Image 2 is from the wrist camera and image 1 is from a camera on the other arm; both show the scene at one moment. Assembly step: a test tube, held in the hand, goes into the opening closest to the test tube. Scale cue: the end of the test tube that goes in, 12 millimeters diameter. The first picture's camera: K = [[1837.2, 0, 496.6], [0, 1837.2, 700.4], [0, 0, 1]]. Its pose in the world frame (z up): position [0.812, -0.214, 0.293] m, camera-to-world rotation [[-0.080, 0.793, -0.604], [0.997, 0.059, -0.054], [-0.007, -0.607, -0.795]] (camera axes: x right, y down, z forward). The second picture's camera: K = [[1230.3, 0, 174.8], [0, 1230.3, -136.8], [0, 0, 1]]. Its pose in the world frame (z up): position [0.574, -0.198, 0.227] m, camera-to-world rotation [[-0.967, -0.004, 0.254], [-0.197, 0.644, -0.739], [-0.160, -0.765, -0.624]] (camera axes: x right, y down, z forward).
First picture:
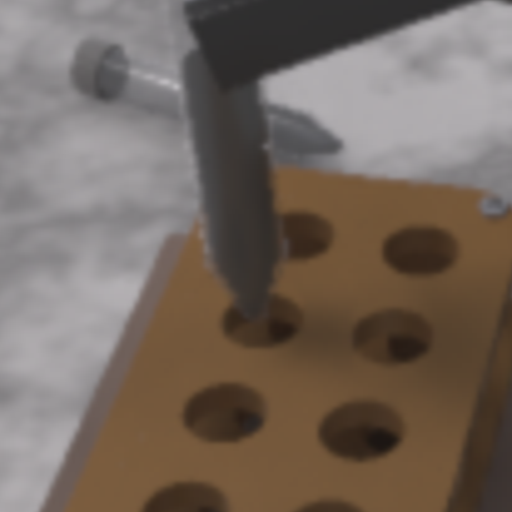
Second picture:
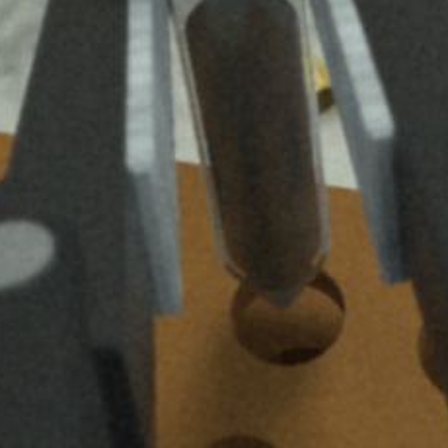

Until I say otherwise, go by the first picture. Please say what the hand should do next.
Move the test tube 1.0 mm to the right. Then slide it straight in.
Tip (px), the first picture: x=254, y=315
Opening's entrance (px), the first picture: x=262, y=320
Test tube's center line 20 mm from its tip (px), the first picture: x=239, y=207
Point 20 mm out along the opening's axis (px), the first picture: x=247, y=214
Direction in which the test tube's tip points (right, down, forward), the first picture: [0.01, 0.63, 0.78]
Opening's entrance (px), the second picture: x=287, y=310
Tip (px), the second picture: x=281, y=296
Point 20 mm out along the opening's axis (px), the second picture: x=266, y=203
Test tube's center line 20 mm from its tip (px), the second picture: x=265, y=187
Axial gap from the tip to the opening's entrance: 1.4 mm
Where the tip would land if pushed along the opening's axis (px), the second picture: x=283, y=302
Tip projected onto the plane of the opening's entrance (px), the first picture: x=255, y=322

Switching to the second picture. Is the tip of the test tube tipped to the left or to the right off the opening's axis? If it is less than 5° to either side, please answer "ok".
ok
